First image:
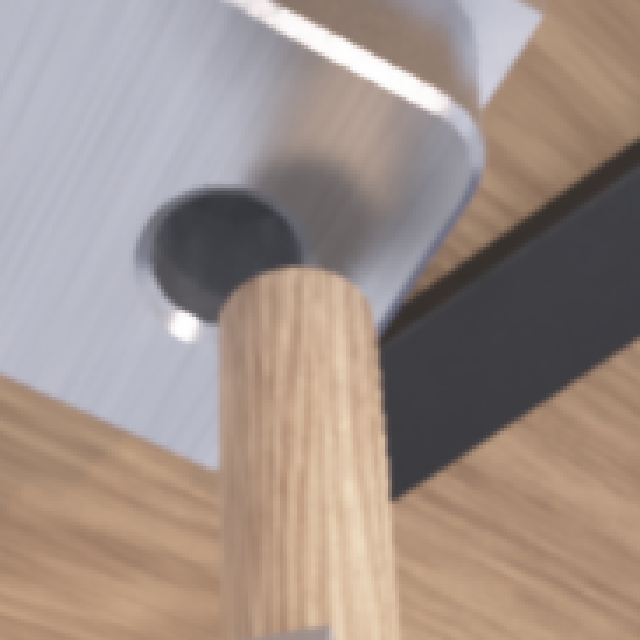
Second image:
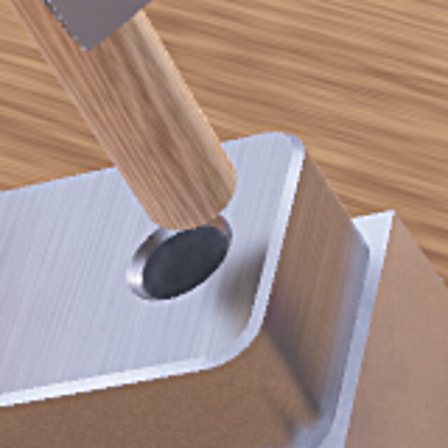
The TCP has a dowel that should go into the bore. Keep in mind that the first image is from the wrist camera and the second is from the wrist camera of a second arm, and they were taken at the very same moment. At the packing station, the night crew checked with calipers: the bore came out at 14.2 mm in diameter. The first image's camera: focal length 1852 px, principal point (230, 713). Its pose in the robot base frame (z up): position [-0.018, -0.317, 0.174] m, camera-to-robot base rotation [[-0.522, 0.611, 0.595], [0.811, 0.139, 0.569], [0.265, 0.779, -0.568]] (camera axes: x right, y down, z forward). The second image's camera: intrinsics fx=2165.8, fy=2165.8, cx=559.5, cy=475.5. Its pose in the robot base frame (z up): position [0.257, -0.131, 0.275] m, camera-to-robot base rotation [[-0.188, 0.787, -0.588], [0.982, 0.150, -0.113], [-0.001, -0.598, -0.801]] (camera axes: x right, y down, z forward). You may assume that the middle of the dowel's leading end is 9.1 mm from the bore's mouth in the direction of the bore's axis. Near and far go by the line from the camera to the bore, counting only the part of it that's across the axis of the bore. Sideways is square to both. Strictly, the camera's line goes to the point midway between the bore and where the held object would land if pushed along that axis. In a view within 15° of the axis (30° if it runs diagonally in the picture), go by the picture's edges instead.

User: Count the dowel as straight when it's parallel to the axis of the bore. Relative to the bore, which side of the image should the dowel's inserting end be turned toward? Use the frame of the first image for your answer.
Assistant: Right

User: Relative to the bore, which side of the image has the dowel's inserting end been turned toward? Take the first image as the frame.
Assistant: Left

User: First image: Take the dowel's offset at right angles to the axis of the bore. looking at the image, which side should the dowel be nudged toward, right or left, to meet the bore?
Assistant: left

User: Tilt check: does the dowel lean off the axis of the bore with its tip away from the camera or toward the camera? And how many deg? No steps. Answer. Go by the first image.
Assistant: 10° toward

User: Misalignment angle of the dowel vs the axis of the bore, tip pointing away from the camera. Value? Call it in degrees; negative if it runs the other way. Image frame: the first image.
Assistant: -10
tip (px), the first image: (296, 329)
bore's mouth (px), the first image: (225, 269)
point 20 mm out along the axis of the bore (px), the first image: (209, 390)
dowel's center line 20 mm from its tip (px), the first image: (303, 493)
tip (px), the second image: (190, 190)
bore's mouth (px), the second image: (179, 255)
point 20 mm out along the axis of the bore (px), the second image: (107, 159)
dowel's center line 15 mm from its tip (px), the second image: (148, 122)
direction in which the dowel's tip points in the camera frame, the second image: [0.24, 0.50, 0.83]
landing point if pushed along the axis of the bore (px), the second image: (221, 233)
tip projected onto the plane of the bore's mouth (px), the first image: (300, 276)

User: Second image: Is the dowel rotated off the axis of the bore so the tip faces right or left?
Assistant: left

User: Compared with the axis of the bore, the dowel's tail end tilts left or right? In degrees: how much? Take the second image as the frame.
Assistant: 3° right
